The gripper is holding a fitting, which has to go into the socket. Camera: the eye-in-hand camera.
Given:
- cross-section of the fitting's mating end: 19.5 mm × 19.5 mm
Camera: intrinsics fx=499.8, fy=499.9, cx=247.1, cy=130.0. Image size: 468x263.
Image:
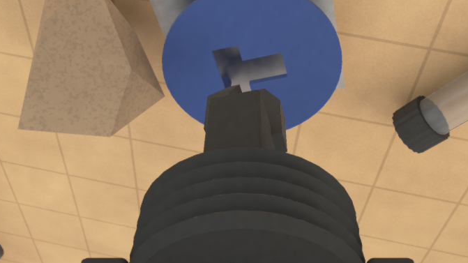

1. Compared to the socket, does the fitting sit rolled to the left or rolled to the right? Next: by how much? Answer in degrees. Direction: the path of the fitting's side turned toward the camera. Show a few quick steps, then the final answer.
Across its leading end, its midline runs from [233, 99] to [265, 93]
Matched to the socket, that would run from [233, 99] to [266, 93]
So it's rolled about 1° to the left
=> left, 1 deg
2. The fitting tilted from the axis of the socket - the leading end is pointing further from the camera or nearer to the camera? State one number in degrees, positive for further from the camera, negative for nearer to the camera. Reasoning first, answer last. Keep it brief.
Leading end at [249, 96]
50 mm back along its center line: [248, 228]
If it were straight, that would be at [251, 230]
The difference has a component of 2.0 px nearer to the camera
At about 2.69 px/mm, that's 2.0 / 2.69 = 0.7 mm
Its tail end leans asin(0.7 / 50) = 1° that way, so its leading end points further from the camera
=> 1
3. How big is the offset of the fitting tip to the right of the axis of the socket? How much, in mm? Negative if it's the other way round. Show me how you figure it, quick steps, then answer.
Leading end at [249, 96], socket at [252, 71]
Gap along the axis ≈ 18.5 mm
Pushed straight in, it lands at [249, 62]
Its miss has a component of 2.8 px to the left
Scale that way ≈ 2.99 px/mm
Offset = 2.8 / 2.99 = 0.9 mm
=> -0.9
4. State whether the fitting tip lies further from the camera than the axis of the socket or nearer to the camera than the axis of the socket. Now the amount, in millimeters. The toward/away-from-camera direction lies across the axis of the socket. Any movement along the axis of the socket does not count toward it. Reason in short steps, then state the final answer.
Leading end at [249, 96], socket at [252, 71]
Gap along the axis ≈ 18.5 mm
Pushed straight in, it lands at [249, 62]
Its miss has a component of 9.4 px nearer to the camera
Scale that way ≈ 2.48 px/mm
Offset = 9.4 / 2.48 = 3.8 mm
=> nearer, 3.8 mm
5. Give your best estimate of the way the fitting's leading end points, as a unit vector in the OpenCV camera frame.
[0.01, -0.65, 0.76]
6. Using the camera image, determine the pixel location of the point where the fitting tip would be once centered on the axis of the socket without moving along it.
[252, 106]
